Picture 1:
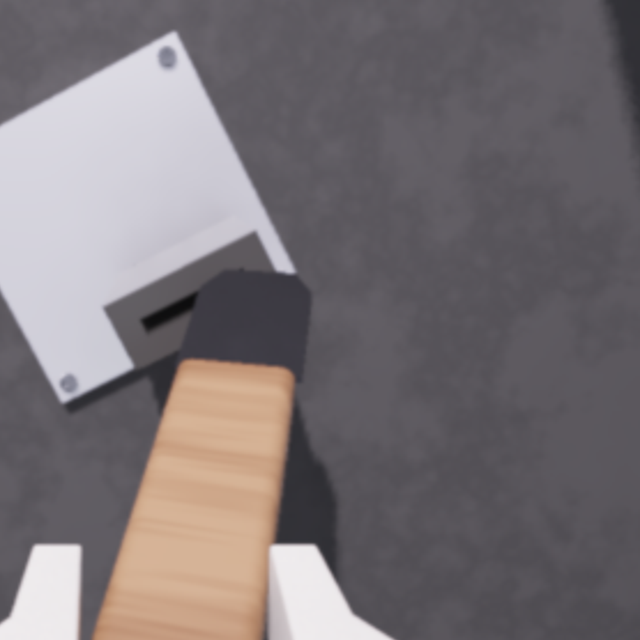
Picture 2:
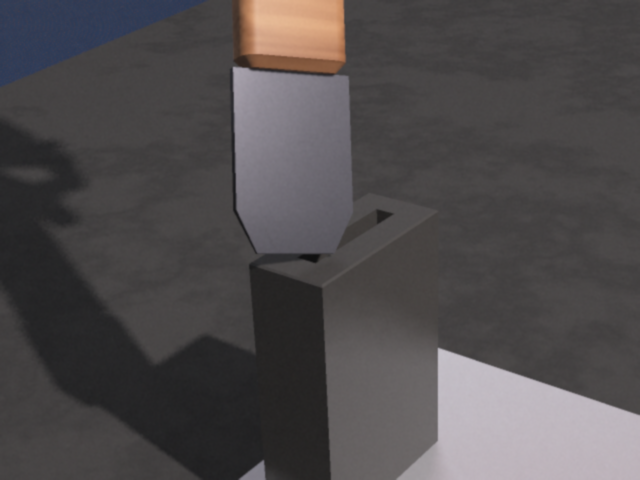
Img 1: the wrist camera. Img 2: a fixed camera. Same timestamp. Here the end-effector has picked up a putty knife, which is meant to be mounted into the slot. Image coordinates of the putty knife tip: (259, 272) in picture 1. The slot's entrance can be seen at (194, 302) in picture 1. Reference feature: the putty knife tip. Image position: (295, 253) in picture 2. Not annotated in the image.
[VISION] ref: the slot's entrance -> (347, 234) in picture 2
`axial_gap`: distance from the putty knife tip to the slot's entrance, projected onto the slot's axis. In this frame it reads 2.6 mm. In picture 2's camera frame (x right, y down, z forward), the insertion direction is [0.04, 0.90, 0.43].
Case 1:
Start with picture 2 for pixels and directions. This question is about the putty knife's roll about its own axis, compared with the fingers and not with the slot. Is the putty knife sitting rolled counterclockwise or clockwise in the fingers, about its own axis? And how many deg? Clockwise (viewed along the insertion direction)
8 degrees counterclockwise

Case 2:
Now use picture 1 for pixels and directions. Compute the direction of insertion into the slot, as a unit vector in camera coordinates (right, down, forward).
[0.05, -0.14, 0.99]

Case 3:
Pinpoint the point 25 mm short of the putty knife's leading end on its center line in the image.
(244, 341)

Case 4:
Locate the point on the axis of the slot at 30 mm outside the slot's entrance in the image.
(200, 328)

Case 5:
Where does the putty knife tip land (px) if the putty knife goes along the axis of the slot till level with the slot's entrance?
(258, 271)

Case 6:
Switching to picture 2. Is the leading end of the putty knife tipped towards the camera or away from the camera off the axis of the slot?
Towards

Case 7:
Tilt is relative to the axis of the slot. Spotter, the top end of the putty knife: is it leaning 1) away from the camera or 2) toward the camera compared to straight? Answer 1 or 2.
1

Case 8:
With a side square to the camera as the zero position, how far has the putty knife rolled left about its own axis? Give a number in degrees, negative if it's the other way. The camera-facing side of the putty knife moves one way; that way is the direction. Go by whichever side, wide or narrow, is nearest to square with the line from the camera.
-25

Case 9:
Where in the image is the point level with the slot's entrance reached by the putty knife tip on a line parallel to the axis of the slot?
(296, 266)

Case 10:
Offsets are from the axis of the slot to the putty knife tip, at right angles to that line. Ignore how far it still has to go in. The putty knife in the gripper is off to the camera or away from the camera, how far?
To the camera, 12.6 mm.

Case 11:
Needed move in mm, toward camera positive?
-12.6 mm

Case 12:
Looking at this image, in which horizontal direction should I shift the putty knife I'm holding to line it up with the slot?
To the right.

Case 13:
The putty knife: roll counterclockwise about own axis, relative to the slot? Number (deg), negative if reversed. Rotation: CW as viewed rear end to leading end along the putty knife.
-26

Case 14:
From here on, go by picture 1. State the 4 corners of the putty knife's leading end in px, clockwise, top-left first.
(225, 269), (295, 273), (295, 276), (225, 272)

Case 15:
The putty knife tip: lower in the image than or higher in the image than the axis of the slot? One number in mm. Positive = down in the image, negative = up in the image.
-7.4

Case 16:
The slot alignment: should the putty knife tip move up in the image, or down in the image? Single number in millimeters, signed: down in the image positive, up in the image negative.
7.4

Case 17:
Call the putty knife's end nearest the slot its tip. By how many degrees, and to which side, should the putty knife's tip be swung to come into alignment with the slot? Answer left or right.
13 degrees, left
